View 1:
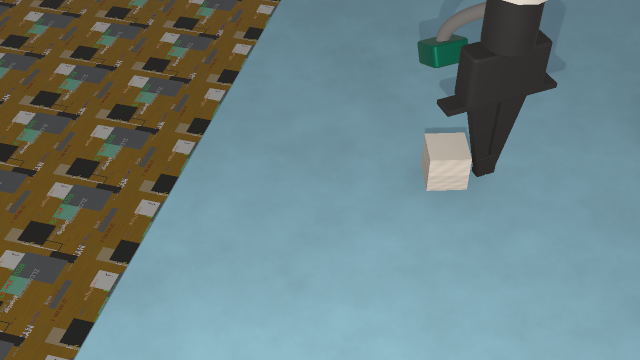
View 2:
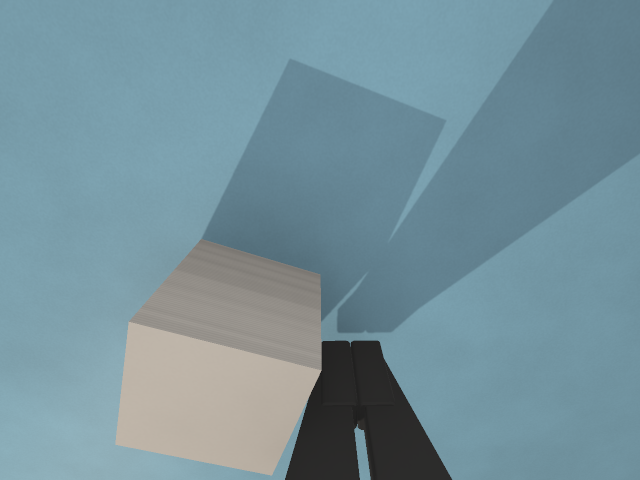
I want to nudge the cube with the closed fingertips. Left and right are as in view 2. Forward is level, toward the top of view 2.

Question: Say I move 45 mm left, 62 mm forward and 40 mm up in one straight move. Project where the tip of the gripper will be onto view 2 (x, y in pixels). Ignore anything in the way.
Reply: (98, 244)

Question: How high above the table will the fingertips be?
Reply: 48 mm

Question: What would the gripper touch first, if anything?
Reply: The cube
